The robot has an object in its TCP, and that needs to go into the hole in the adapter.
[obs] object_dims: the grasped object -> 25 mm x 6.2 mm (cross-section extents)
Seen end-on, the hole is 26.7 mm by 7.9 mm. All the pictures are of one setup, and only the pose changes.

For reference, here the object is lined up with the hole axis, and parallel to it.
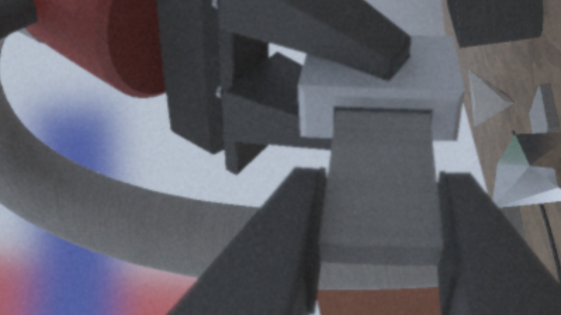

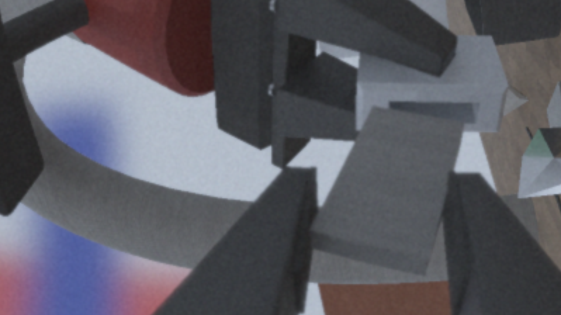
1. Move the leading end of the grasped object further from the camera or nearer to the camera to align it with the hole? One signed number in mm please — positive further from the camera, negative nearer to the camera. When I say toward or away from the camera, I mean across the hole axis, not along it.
+7.2
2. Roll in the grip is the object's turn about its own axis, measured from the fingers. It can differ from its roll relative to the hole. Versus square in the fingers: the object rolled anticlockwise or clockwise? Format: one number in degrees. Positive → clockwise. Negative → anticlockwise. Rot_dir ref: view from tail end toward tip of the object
0
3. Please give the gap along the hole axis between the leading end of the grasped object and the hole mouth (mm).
13.2

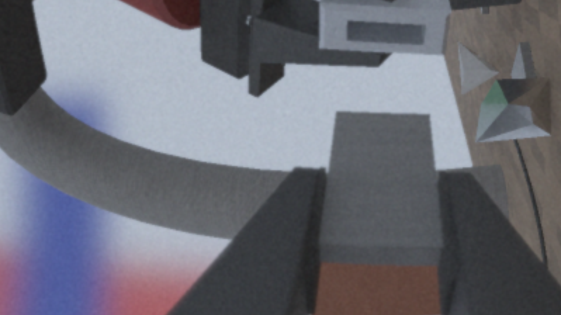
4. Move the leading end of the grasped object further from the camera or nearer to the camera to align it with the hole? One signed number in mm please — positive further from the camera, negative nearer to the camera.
-2.0
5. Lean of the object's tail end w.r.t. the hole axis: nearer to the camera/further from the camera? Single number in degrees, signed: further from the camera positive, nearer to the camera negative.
0
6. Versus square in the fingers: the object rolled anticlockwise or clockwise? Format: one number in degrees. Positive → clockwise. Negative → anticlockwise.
0
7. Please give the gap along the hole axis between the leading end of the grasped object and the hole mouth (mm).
46.4
